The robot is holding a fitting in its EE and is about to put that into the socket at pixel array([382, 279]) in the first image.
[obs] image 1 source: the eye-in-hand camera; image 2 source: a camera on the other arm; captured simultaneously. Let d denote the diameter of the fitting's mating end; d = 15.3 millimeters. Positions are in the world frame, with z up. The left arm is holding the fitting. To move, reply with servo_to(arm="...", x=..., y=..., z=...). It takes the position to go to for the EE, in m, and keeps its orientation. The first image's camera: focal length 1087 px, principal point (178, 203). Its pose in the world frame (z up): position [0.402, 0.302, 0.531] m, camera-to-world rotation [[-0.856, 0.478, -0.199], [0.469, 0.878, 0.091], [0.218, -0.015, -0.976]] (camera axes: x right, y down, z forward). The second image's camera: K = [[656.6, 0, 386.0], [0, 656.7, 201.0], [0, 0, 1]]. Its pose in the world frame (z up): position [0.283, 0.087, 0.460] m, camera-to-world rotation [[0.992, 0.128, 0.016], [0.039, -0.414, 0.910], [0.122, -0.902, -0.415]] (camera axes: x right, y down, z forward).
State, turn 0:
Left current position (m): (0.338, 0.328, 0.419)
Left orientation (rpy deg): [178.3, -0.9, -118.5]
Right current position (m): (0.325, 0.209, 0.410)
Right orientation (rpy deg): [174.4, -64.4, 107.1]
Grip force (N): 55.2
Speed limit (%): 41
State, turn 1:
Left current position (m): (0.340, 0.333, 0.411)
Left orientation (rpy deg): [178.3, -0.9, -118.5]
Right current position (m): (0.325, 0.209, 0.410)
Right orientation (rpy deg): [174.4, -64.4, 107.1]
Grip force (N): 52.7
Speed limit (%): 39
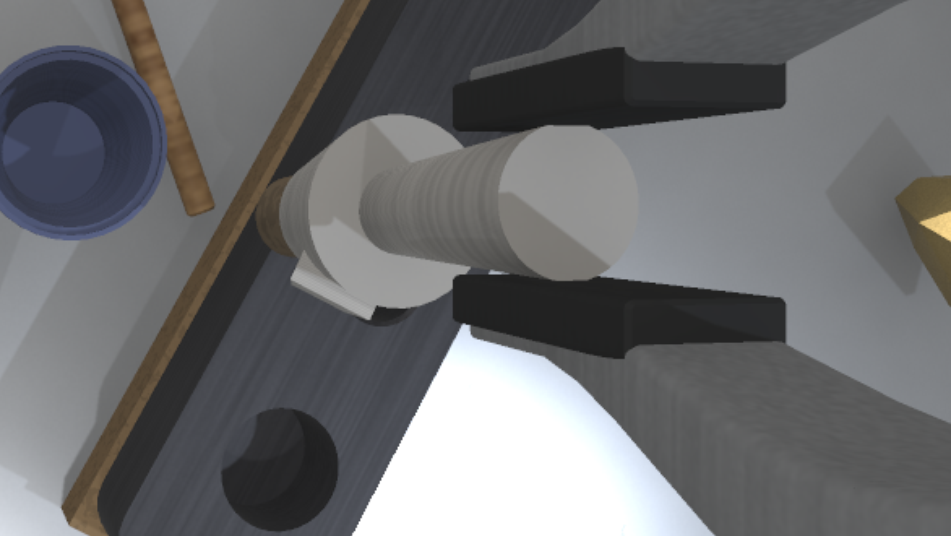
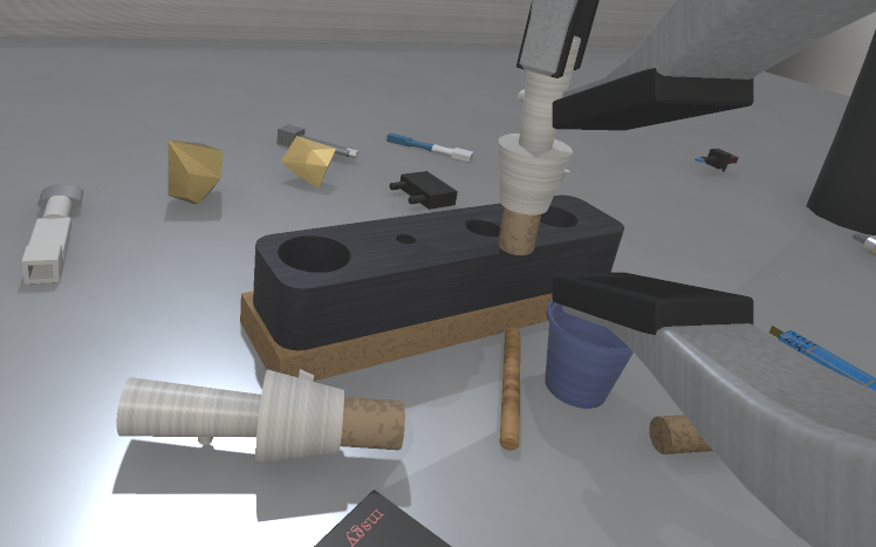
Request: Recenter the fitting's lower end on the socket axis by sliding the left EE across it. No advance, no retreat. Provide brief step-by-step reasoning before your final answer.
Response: Now at (0.340, 0.333, 0.411)
Move by (-0.011, 0.020, 0.000)
x: 0.340 - 0.011 = 0.329
y: 0.333 + 0.020 = 0.353
z: 0.411 + 0.000 = 0.411
Answer: servo_to(arm="left", x=0.329, y=0.353, z=0.411)
